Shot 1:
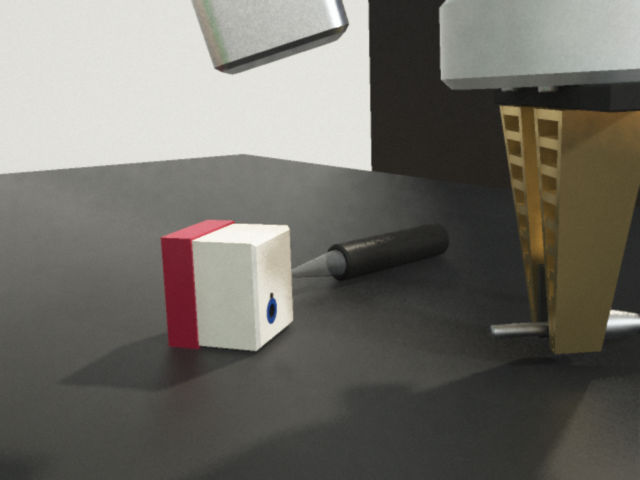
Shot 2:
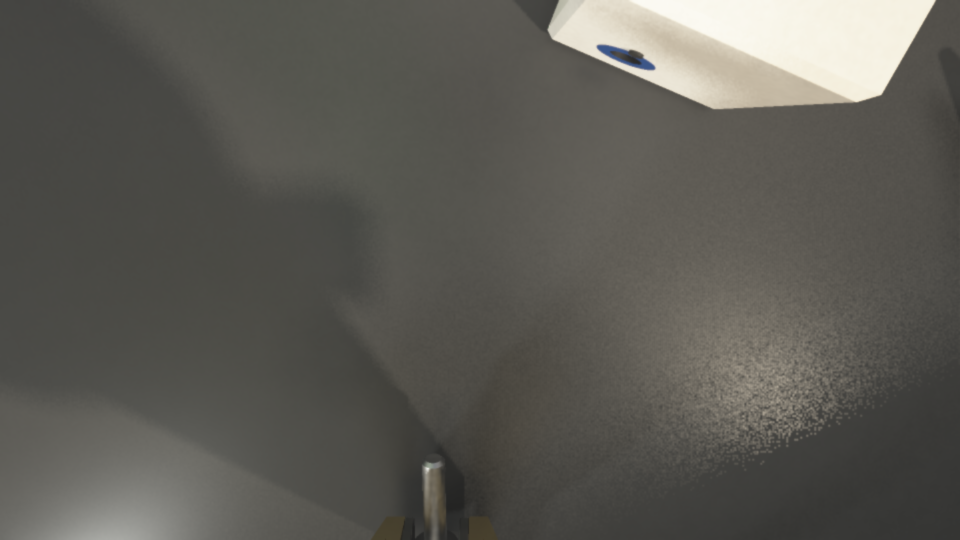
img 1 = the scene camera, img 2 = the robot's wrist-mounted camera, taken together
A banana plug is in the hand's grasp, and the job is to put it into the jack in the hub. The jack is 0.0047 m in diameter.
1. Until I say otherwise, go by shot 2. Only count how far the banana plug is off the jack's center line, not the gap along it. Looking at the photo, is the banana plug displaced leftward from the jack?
Yes
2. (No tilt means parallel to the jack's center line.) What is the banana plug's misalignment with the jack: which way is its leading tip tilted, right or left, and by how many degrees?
Left, 21 degrees
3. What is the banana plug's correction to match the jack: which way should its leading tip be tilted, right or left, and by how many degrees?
Right, 21 degrees
